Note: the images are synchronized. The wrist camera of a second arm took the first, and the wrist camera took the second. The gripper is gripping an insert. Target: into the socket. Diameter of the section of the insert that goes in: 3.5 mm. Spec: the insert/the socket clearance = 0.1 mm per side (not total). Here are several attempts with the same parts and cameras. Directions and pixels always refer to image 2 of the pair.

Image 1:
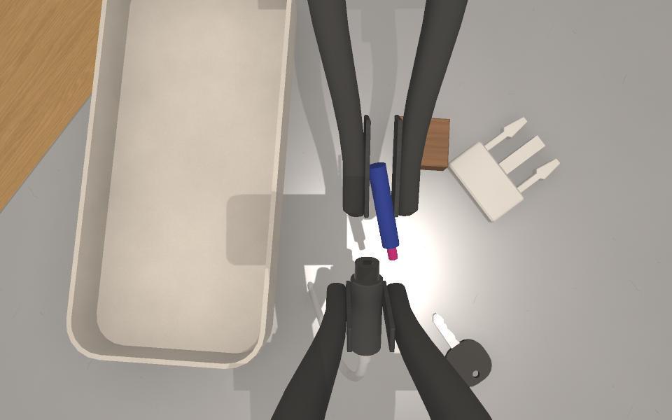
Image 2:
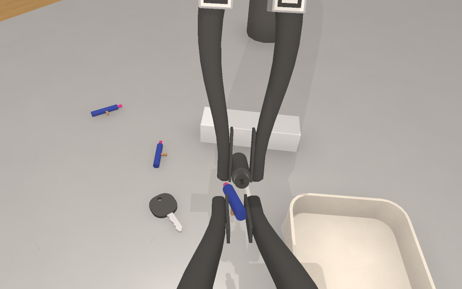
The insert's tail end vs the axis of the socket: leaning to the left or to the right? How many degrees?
right, 11 degrees
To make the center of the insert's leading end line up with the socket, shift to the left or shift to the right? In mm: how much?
right, 9.7 mm
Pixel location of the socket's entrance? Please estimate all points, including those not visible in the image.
(241, 181)
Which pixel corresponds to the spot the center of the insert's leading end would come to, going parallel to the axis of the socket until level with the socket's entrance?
(225, 184)
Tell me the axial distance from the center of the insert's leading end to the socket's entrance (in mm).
0.5 mm

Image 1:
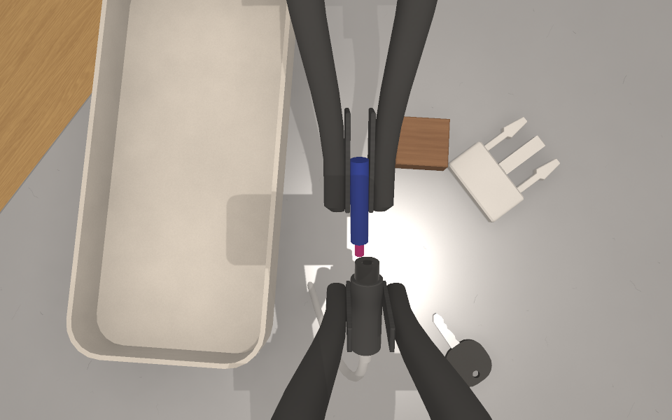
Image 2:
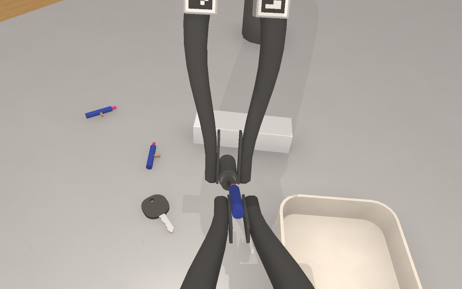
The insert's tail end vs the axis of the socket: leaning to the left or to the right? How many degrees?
right, 1 degree
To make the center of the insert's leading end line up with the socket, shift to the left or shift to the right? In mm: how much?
left, 2.8 mm
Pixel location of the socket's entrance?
(228, 183)
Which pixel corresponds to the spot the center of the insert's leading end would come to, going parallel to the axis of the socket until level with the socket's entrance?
(233, 184)
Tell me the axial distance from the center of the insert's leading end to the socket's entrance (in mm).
2.9 mm
